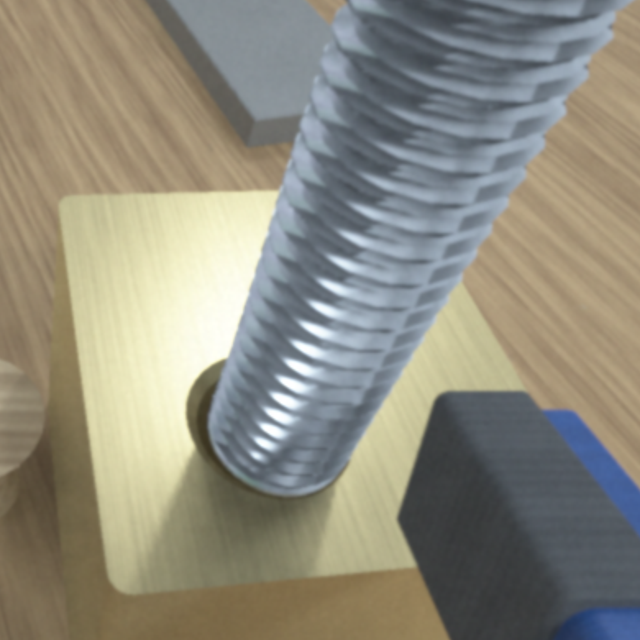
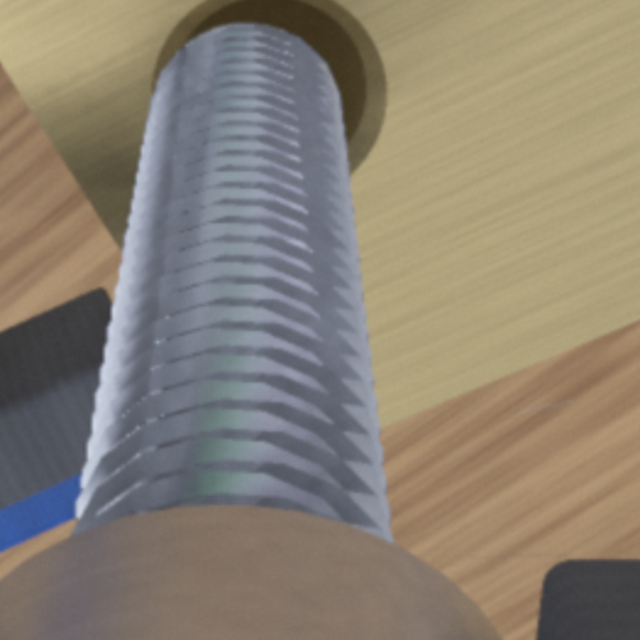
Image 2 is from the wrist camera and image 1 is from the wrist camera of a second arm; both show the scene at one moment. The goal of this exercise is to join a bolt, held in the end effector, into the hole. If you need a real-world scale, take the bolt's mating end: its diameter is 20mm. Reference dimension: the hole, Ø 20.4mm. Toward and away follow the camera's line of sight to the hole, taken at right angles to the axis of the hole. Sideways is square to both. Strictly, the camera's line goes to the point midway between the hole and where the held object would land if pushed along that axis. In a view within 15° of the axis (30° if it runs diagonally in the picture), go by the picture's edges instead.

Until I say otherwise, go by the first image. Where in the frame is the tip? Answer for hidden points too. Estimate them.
(275, 435)
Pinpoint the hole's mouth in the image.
(268, 420)
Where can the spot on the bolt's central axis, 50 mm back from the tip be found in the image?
(407, 145)
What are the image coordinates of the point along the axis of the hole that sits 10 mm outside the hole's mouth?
(287, 381)
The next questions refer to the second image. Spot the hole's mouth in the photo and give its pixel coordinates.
(269, 98)
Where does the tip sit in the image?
(246, 112)
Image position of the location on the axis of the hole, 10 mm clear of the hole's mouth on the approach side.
(269, 137)
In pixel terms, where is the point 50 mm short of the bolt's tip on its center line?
(239, 353)
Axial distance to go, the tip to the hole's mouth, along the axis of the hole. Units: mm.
0 mm
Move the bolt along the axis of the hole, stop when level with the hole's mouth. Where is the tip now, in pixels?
(246, 110)
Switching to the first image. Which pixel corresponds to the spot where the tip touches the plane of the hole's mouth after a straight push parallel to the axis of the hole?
(274, 436)
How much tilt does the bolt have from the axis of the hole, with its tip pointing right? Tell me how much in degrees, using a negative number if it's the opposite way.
1
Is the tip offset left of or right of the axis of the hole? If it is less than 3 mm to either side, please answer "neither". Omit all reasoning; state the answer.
neither
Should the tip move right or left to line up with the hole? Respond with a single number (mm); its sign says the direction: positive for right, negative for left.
-2
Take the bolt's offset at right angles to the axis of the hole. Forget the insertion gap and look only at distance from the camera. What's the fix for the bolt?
Move it away from the camera.
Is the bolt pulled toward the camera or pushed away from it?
pulled
